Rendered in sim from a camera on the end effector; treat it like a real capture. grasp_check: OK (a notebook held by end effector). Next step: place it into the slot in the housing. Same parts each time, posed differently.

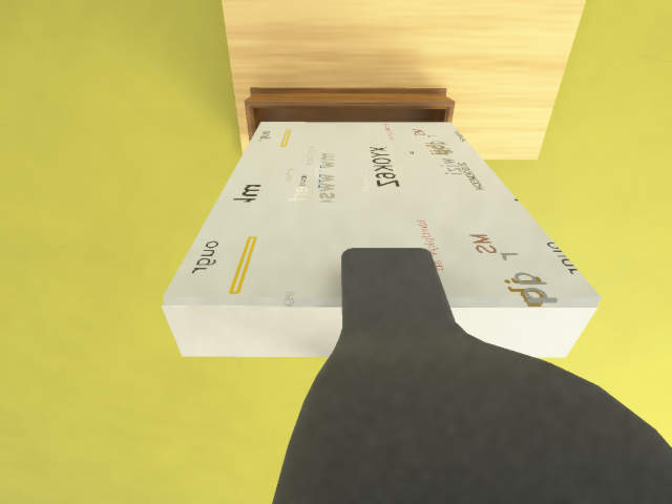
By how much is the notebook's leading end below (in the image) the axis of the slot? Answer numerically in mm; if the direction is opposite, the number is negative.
+1.6
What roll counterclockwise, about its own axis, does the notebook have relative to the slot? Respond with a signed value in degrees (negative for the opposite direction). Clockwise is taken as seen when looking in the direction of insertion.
0
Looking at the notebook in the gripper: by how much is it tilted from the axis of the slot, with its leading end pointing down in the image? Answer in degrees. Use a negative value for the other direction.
-5
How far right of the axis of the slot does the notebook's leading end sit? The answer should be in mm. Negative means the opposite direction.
+2.4
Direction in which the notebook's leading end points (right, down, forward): [0.00, -0.60, 0.80]

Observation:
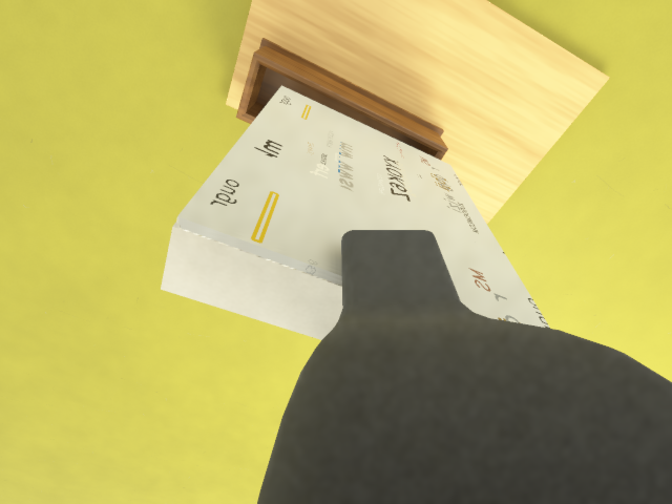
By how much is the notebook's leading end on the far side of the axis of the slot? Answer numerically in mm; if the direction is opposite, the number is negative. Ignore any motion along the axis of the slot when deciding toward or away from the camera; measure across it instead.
+4.0
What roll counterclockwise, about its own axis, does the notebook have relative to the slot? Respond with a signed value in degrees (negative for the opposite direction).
+1
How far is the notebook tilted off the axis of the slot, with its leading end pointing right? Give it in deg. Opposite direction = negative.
0
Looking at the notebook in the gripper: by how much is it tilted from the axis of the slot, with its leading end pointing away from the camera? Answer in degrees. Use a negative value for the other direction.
0
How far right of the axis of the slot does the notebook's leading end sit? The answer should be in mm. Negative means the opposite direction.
+7.2
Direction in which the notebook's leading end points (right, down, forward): [0.03, -0.58, 0.81]

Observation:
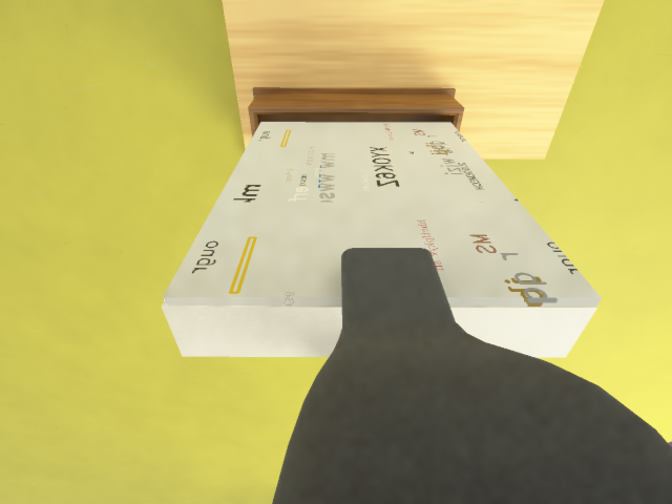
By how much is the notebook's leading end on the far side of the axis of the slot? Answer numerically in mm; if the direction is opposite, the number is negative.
0.0
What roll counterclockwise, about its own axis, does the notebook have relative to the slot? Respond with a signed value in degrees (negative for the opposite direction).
0
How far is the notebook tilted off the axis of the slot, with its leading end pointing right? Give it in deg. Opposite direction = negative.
0
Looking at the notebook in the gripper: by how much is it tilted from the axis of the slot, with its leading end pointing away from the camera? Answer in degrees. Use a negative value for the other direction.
0
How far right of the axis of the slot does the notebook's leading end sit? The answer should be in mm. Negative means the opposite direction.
0.0
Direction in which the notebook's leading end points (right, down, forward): [0.00, -0.60, 0.80]

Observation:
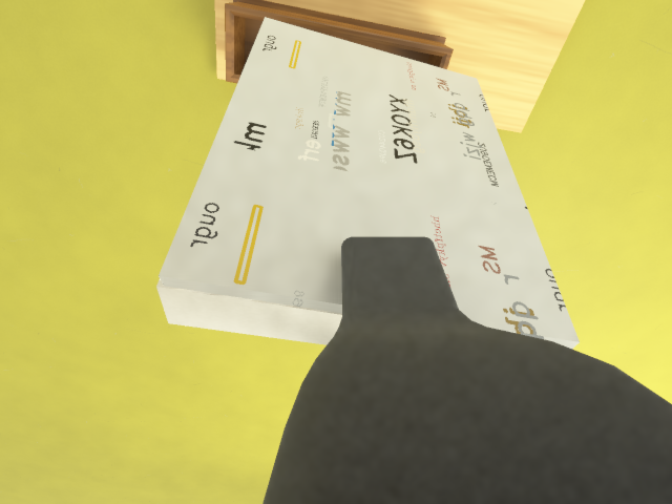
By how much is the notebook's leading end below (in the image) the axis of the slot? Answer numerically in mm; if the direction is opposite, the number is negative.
-0.6
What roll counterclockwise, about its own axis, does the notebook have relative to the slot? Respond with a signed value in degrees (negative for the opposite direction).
-5
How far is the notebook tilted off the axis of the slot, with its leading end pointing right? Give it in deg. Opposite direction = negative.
+2
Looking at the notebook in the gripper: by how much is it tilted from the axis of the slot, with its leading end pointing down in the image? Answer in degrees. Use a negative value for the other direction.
-16
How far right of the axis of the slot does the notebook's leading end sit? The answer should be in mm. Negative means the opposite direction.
+11.2
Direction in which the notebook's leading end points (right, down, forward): [0.04, -0.80, 0.60]

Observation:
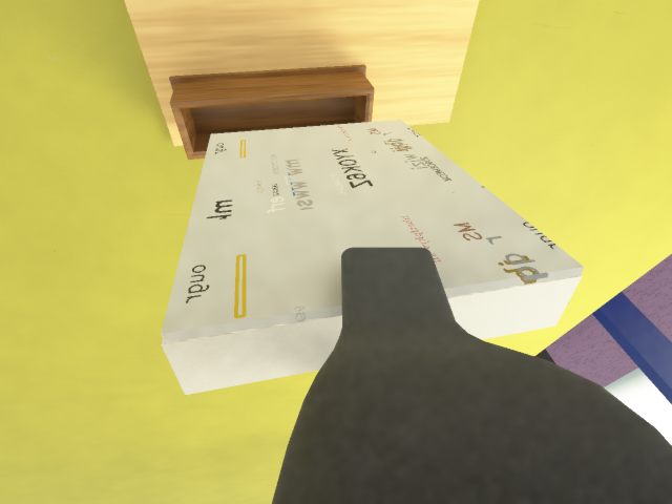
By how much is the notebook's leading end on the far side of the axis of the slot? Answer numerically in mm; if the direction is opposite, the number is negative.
+2.0
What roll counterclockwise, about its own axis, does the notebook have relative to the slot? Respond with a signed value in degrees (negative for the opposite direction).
0
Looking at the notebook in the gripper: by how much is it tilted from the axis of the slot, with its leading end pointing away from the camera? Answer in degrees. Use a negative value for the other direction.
+9
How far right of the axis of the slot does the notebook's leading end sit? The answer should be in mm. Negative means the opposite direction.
+10.1
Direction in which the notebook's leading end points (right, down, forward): [-0.20, -0.58, 0.79]

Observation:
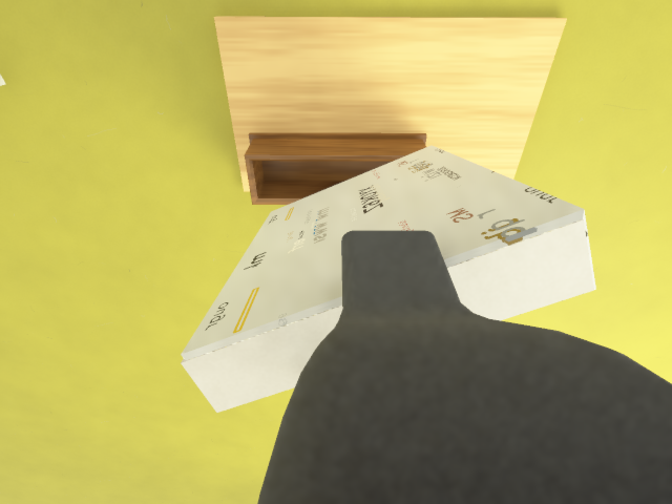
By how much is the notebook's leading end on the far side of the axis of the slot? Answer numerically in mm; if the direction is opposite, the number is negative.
+0.9
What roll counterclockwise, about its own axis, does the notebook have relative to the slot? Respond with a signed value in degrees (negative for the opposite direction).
+23
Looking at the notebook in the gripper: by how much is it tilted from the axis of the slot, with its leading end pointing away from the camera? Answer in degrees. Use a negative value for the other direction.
+14
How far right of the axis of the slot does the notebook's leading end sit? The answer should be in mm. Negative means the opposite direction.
+7.3
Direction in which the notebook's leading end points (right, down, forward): [0.00, -0.38, 0.92]

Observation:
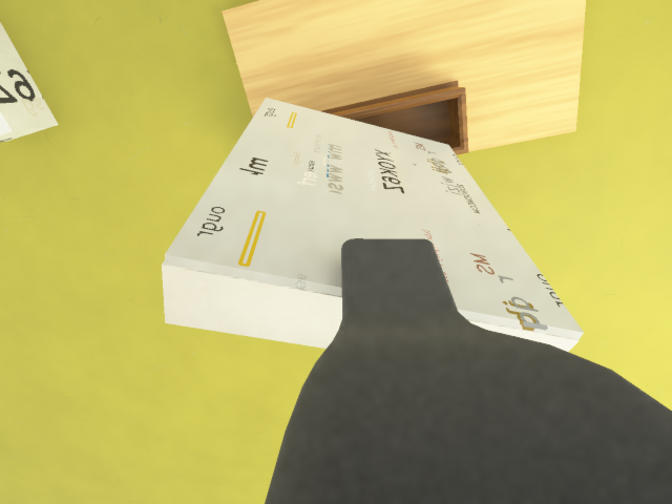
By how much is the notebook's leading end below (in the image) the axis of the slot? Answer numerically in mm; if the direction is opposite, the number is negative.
-1.8
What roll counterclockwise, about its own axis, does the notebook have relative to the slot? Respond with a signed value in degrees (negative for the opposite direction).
-27
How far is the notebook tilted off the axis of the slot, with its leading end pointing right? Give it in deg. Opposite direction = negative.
-5
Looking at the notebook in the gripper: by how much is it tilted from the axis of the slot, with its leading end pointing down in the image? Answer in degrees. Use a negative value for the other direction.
-11
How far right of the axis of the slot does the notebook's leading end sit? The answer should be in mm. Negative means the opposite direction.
-3.7
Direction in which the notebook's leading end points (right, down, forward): [0.00, -0.60, 0.80]

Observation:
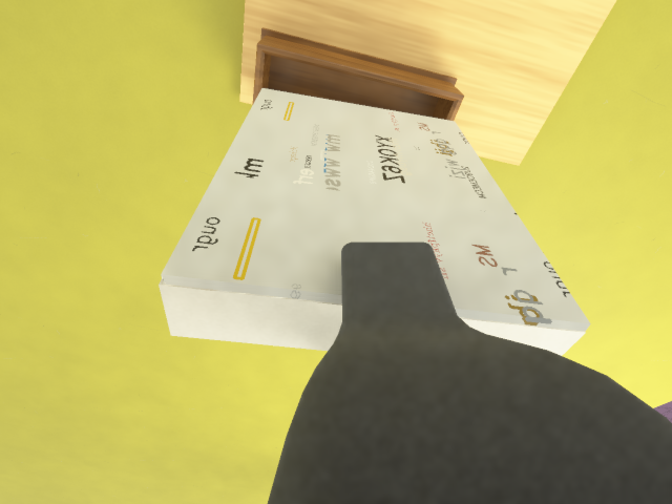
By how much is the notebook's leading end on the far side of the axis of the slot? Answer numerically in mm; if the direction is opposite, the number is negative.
+4.2
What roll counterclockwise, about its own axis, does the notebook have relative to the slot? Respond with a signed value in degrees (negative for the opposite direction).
+3
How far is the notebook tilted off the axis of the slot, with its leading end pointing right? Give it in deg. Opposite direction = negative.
+1
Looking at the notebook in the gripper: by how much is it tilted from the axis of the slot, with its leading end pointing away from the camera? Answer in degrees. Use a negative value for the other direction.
-2
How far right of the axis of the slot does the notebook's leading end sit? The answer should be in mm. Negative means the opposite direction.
-1.1
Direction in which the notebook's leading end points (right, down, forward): [0.00, -0.66, 0.76]
